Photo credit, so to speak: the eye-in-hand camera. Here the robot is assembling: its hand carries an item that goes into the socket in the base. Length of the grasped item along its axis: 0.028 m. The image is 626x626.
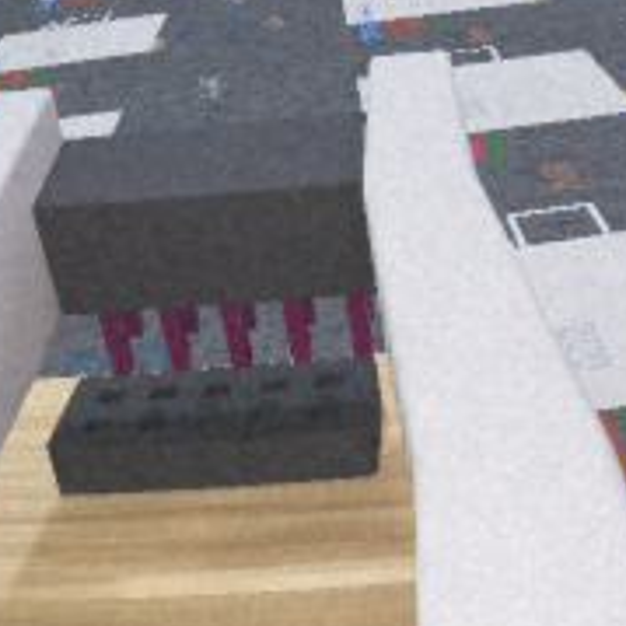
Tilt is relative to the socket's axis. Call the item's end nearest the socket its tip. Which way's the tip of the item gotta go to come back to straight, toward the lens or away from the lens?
Toward
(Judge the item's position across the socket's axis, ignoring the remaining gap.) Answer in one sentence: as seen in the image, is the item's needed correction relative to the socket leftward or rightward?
Its needed correction is leftward.
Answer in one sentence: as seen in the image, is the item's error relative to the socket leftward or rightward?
Its error is rightward.
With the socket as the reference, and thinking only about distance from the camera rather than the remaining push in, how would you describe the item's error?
Closer to the camera than the target
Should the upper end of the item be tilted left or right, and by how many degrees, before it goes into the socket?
Right, 2 degrees
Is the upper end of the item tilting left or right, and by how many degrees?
Left, 2 degrees
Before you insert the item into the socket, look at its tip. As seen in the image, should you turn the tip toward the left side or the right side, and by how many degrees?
The left side, 2 degrees
